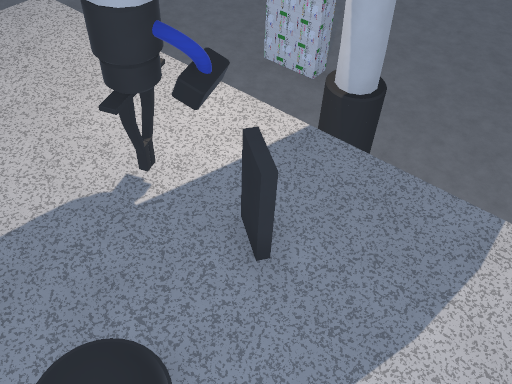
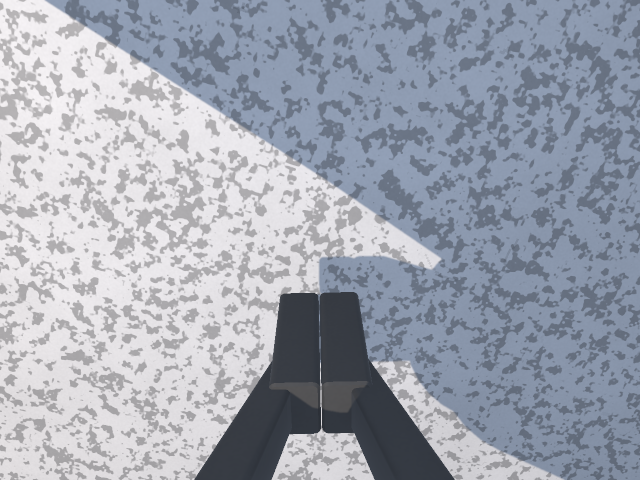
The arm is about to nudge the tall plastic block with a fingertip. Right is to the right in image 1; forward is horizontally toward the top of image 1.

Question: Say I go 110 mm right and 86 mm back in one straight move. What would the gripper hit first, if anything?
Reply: The tall plastic block
